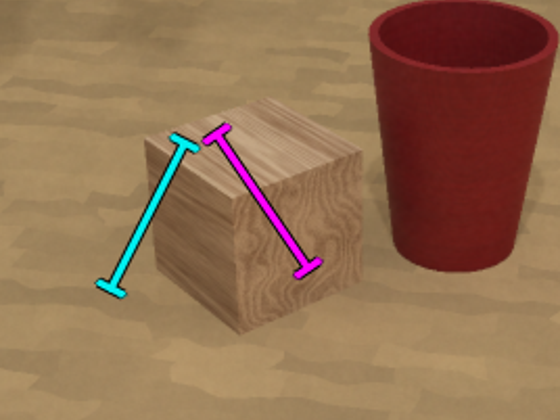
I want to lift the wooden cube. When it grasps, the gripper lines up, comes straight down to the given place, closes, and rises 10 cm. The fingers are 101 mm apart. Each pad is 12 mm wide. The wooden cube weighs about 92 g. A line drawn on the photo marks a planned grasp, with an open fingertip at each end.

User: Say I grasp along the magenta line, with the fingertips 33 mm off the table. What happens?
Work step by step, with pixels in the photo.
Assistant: Open fingertips: [216, 134] and [308, 268]
Way in: clear.
The fingers overlap it by 20 mm from their tips.
Width at the pads: 60 mm
Once gripped, the pads press on it about 15° from head-on.
Weight: about 92 g
Center of mass: [255, 211], 2 mm horizontally from the middle of where it's gripped
The pads can hold that.
Answer: It's held firmly, and lifts cleanly.
